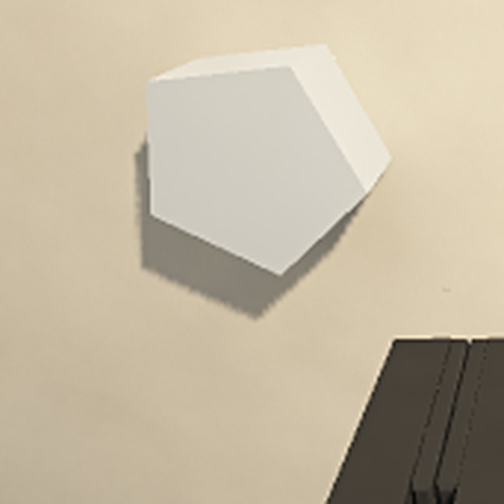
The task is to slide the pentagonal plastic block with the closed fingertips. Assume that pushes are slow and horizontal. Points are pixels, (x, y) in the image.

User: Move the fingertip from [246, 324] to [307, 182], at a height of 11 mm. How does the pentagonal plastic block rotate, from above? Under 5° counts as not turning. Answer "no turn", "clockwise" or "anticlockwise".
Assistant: anticlockwise
